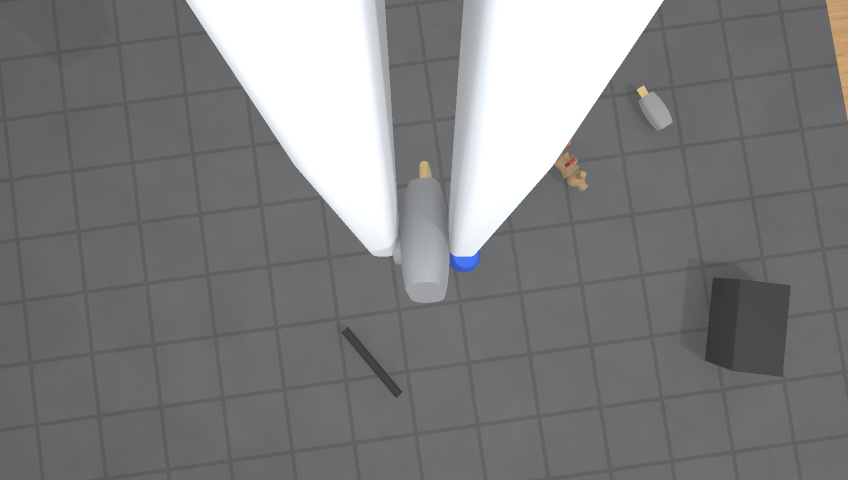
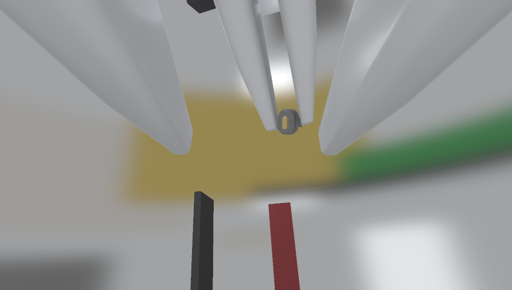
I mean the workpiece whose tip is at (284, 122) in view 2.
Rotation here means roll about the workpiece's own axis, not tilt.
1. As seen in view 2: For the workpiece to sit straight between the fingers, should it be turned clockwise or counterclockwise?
counterclockwise
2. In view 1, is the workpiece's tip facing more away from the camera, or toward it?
away
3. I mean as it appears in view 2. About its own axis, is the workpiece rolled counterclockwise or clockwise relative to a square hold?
clockwise
